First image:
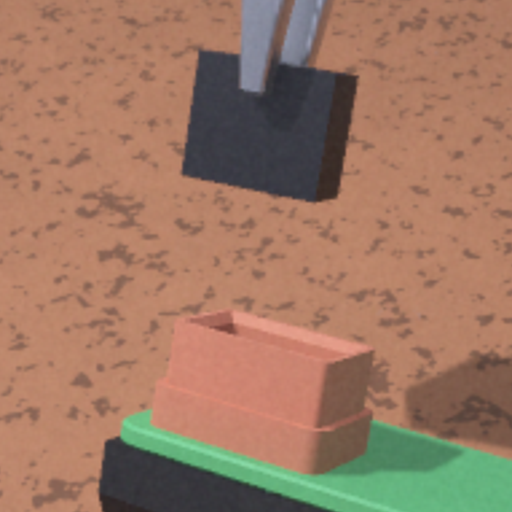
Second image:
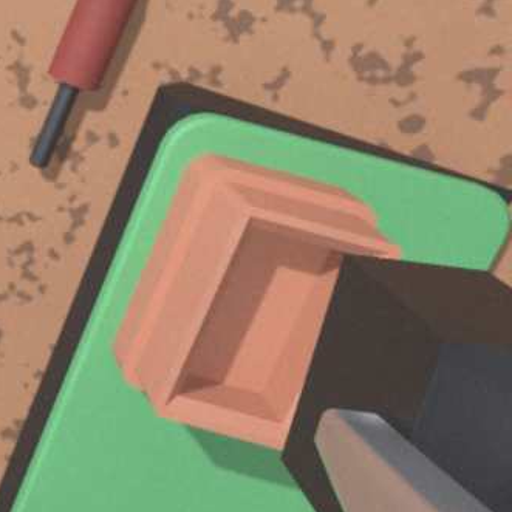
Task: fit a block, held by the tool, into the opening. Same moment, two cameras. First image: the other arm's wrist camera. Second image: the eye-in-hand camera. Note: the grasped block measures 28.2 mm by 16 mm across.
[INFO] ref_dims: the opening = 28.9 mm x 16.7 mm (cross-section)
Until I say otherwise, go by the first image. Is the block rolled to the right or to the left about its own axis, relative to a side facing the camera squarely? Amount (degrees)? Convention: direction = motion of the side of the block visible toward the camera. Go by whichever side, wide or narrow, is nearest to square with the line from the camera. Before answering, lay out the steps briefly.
Across its leading end, its midline runs from (195, 174) to (326, 200)
Square to the camera, that would run from (190, 175) to (329, 198)
So it's rolled about 19° to the left
Answer: Left, 19°
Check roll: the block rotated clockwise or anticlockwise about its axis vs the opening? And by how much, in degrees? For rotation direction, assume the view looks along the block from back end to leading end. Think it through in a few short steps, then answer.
Across its leading end, its midline runs from (195, 174) to (326, 200)
Matched to the opening, that would run from (200, 173) to (322, 201)
So it's rolled about 9° anticlockwise
Answer: Anticlockwise, 9°
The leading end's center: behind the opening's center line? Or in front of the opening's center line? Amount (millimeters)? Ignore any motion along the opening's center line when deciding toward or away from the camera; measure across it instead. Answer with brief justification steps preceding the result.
The first image: leading end at (260, 187), opening at (276, 334)
The second image: leading end at (378, 368), opening at (273, 334)
Let g be the gap along the axis, d the offset away from the first image's camera, and s the offset to the right in the first image
s ≈ -8.0 mm
In the first image it looks 28.4 mm out along the axis: 0.98 g + 0.21 d = 28.4
In the second image it looks 6.9 mm across the axis (right is positive): 0.87 d - 0.5 s = 6.9
Solving: g = 28.3 mm, d = 3.3 mm
Answer: Behind, 3.3 mm
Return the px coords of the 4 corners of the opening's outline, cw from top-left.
(195, 321), (235, 313), (356, 346), (321, 356)
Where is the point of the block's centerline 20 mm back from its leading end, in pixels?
(276, 86)
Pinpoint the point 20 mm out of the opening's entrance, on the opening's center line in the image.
(292, 237)
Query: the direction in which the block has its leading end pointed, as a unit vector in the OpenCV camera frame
[-0.16, 0.95, 0.25]
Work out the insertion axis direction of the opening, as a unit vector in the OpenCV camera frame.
[-0.16, 0.95, 0.25]
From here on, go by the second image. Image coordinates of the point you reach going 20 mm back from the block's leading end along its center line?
(461, 453)
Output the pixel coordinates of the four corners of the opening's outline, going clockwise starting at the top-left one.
(258, 231), (371, 262), (287, 430), (180, 401)
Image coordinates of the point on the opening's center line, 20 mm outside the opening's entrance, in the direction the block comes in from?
(324, 397)
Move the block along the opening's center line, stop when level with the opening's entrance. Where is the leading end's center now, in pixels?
(294, 281)
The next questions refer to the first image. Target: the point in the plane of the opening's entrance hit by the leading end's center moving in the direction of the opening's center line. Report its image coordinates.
(238, 324)
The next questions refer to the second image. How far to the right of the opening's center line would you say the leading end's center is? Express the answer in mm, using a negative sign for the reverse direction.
1.6
